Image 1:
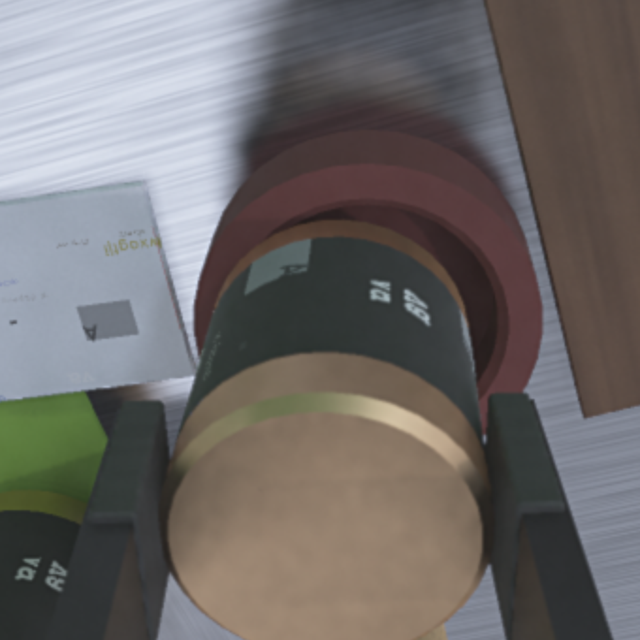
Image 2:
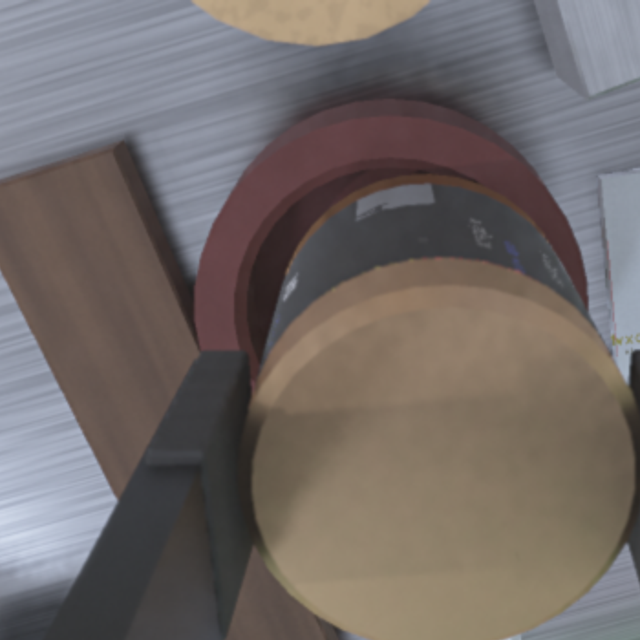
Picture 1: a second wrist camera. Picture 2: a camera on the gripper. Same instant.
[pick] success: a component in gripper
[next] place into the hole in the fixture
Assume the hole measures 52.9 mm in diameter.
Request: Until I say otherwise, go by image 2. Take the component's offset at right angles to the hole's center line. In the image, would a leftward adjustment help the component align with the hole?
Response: Yes

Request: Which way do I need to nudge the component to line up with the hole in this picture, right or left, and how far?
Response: Left, 5.5 mm
